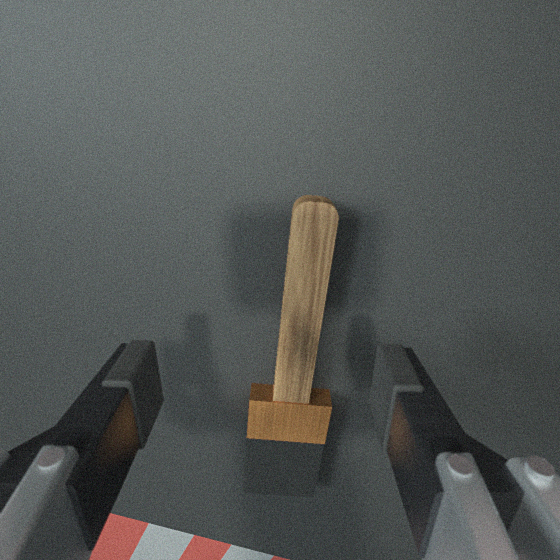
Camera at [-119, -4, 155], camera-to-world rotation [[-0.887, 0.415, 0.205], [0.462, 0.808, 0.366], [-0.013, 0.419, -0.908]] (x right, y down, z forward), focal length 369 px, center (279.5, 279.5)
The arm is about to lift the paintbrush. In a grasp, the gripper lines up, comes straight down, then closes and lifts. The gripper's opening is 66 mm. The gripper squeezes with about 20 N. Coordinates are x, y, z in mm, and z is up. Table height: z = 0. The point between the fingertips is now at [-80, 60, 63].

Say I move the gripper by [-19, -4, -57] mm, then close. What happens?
It's held firmly, and lifts cleanly.

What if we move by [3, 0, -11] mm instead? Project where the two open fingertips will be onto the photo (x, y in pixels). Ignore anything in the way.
[162, 354] and [356, 357]

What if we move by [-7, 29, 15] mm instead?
[219, 465] and [441, 469]

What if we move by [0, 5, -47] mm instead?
[199, 309] and [353, 311]
